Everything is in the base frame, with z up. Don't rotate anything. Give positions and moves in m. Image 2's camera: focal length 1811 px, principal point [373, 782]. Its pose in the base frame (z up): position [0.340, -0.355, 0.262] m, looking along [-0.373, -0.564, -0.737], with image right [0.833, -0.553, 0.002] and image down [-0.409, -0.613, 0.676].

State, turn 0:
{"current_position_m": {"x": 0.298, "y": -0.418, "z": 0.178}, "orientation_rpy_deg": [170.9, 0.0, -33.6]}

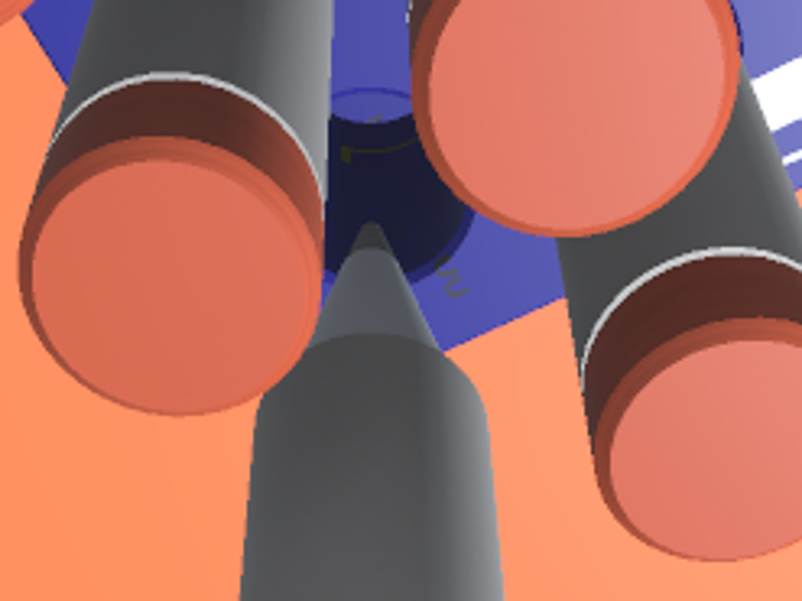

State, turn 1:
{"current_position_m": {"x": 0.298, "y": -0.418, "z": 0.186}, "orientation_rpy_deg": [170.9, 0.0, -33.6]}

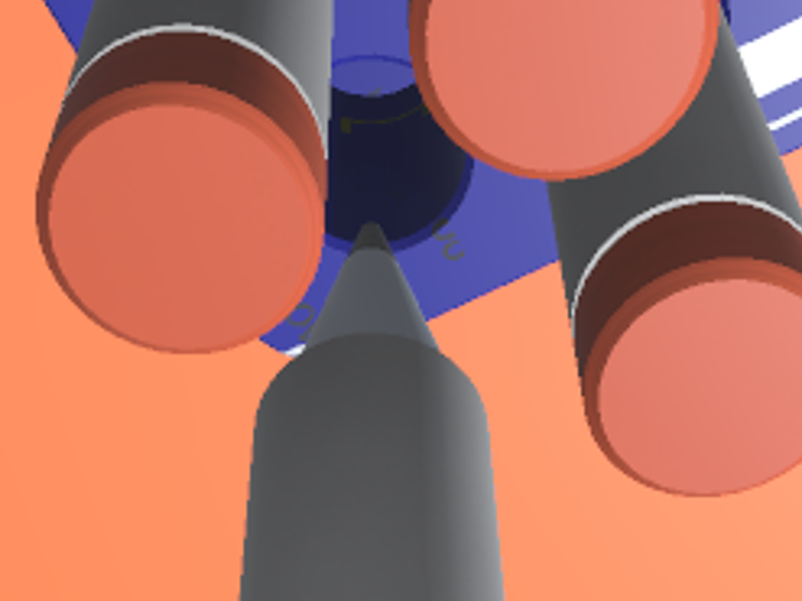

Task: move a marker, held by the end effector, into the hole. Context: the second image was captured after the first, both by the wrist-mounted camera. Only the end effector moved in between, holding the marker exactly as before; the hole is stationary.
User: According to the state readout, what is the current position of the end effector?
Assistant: {"x": 0.298, "y": -0.418, "z": 0.186}
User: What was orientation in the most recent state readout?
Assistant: [170.9, 0.0, -33.6]
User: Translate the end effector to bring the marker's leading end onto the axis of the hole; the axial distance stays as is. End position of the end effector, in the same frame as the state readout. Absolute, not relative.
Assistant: {"x": 0.298, "y": -0.418, "z": 0.186}
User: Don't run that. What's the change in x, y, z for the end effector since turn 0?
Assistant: {"x": 0.000, "y": 0.000, "z": 0.008}
